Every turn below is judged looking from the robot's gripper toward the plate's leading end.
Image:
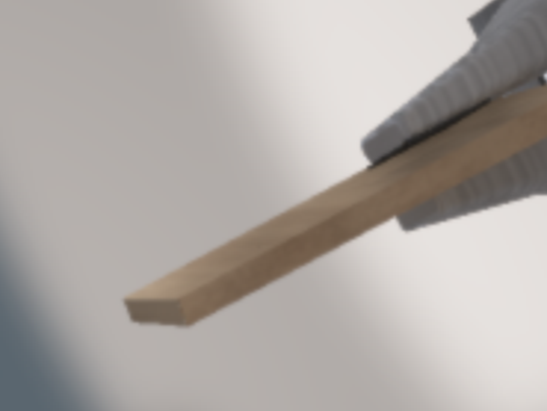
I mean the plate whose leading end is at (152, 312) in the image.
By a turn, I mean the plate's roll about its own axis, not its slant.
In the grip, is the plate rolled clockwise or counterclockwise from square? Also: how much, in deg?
Counterclockwise, 15°
